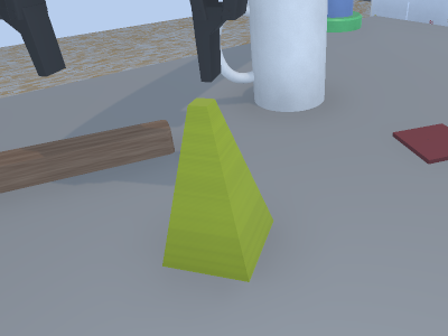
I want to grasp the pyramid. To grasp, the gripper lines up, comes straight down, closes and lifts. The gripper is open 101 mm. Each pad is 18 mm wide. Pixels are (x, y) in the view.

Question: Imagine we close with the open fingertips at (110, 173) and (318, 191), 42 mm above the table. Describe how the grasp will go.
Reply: It's held firmly, and lifts cleanly.
